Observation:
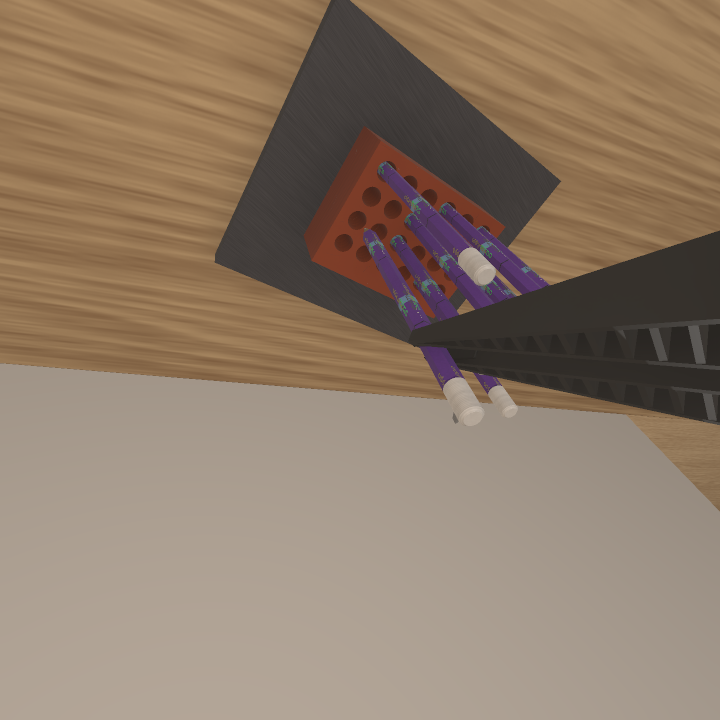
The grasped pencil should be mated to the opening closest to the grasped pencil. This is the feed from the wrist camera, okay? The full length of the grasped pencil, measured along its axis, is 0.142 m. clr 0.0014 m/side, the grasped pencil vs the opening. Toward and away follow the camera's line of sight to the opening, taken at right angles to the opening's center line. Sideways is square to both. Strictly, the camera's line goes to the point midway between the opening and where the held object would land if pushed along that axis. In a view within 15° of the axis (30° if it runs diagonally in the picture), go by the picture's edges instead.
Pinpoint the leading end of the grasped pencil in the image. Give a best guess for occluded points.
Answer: (364, 228)

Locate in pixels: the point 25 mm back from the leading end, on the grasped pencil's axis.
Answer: (375, 247)

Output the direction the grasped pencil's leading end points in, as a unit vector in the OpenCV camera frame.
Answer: [-0.20, -0.60, 0.78]

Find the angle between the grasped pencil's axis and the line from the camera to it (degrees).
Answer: 24

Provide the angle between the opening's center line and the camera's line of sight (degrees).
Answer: 25

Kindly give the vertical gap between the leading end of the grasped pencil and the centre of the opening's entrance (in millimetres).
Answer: 6.0

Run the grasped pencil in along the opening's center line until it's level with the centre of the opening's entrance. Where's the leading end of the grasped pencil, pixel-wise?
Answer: (362, 224)

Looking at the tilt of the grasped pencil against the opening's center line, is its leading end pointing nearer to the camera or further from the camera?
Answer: further

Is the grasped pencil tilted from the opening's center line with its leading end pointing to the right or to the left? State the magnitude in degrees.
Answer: 1 degree right

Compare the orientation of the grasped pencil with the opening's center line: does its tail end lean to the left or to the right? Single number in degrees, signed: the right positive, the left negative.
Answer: -1

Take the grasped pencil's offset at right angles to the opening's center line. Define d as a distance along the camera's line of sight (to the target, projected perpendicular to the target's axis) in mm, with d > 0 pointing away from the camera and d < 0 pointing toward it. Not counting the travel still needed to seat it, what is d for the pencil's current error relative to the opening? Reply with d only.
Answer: 3.2

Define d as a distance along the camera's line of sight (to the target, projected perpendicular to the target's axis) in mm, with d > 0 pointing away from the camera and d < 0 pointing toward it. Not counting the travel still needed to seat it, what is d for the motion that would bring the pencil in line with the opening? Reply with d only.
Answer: -3.2
